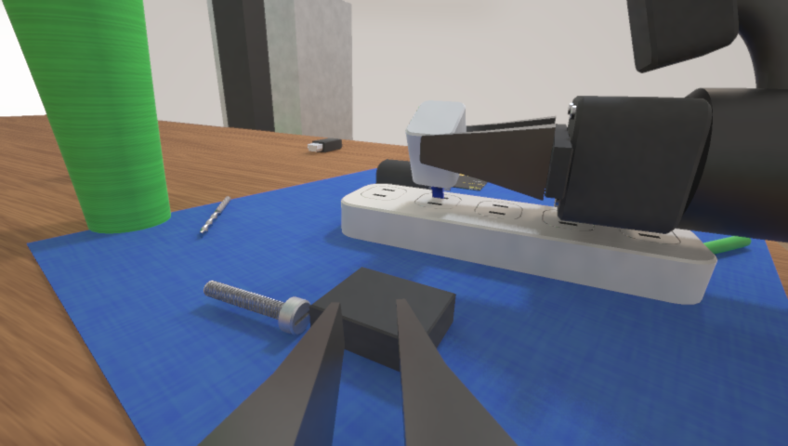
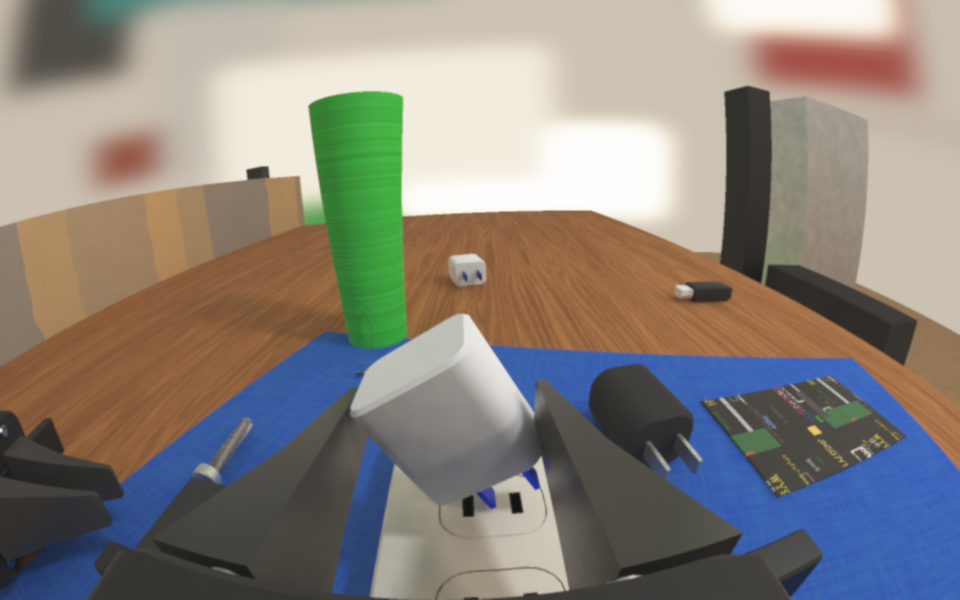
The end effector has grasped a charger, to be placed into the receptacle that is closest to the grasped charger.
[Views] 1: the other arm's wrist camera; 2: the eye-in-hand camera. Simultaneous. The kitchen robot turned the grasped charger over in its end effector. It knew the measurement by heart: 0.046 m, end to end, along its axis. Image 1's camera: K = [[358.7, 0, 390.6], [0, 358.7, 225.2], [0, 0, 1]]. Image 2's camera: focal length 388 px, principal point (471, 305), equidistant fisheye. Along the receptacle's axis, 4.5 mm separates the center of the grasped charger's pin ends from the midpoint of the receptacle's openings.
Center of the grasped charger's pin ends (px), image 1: (441, 189)
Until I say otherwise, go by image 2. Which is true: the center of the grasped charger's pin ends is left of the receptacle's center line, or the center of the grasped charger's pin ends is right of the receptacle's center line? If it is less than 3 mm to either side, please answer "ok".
Right
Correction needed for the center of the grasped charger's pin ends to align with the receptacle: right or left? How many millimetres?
Left, 6.0 mm
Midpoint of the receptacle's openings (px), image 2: (492, 504)
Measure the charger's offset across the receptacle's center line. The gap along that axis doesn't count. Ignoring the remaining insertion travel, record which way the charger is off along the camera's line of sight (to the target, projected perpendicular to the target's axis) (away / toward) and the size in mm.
Away, 0.7 mm
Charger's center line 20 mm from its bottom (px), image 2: (474, 443)
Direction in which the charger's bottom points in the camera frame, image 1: [0.16, 0.66, 0.73]
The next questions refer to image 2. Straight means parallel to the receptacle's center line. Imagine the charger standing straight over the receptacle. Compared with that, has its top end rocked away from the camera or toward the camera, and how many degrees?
Toward the camera, 3.2 degrees.
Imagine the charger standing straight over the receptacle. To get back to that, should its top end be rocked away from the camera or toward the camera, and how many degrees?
Away from the camera, 3.2 degrees.
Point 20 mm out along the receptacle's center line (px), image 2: (490, 449)
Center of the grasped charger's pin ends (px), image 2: (514, 491)
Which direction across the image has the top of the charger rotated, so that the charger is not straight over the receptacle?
Left
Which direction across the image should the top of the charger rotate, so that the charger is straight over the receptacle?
Right
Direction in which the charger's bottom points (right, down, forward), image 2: [0.52, 0.80, 0.30]
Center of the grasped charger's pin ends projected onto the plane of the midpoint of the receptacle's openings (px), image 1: (440, 197)
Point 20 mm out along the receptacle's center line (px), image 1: (441, 164)
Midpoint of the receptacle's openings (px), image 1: (438, 200)
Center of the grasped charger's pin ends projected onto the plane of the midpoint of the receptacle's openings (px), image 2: (514, 502)
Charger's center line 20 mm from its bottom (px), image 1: (439, 161)
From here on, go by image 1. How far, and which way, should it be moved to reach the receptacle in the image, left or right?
1.4 mm left
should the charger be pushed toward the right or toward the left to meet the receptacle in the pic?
toward the left
